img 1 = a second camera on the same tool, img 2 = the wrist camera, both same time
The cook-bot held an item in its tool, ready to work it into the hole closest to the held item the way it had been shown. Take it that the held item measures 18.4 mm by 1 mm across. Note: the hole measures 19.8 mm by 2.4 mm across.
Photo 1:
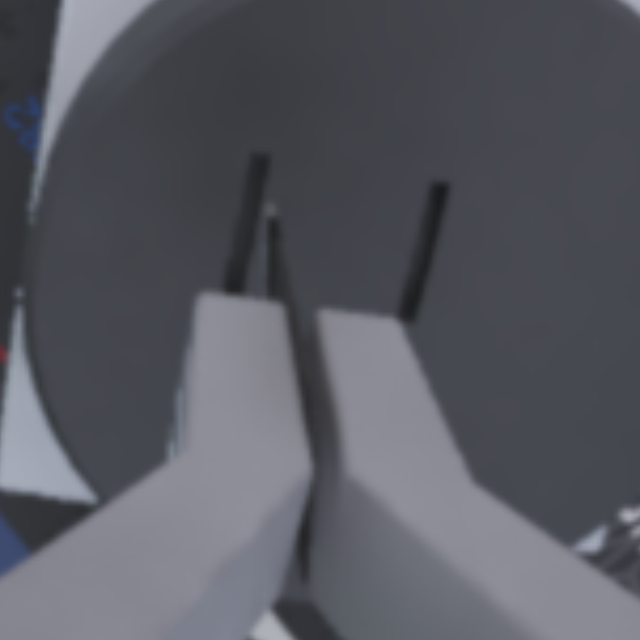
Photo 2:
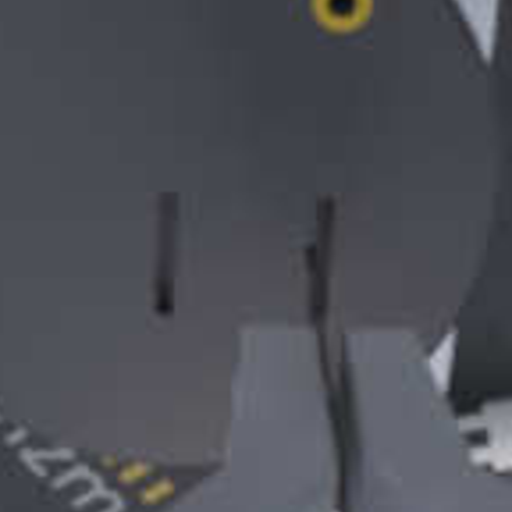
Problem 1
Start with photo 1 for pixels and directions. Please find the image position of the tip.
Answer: (267, 278)

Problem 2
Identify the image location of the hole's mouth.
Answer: (245, 230)

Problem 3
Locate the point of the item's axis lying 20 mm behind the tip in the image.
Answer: (282, 356)

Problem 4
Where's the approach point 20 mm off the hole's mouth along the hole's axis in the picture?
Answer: (256, 303)

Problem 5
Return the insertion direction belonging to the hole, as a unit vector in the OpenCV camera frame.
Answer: [-0.05, -0.24, 0.97]

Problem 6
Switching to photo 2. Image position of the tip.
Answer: (313, 290)

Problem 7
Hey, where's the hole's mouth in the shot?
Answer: (321, 262)

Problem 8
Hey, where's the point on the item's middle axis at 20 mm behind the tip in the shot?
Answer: (324, 370)

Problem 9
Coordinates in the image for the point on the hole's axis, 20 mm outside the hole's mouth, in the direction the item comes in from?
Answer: (332, 328)

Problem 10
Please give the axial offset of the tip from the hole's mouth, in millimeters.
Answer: 11.1 mm

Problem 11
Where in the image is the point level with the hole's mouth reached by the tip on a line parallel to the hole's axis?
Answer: (307, 255)

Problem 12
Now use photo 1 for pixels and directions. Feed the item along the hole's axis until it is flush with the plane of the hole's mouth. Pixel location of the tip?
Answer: (260, 239)

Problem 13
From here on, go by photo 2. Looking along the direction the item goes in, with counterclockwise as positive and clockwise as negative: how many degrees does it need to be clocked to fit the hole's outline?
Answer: -9°

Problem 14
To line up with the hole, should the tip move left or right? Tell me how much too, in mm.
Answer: right, 1.8 mm

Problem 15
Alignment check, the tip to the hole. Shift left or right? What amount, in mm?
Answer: right, 1.8 mm

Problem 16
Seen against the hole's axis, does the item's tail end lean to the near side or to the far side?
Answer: far side

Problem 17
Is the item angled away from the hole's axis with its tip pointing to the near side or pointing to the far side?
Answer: near side

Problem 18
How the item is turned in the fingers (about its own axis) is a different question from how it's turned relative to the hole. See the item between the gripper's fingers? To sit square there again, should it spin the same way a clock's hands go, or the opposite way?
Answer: It should spin the same way as a clock's hands, by 9°.

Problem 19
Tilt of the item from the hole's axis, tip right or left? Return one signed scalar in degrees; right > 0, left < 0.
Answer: 0

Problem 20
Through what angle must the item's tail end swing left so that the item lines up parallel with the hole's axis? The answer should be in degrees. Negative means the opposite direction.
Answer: 0

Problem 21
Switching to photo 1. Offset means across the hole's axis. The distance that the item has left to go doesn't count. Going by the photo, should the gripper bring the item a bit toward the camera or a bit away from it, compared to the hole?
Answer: A bit toward the camera, 1.5 mm.

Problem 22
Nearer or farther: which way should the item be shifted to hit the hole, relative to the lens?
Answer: Nearer
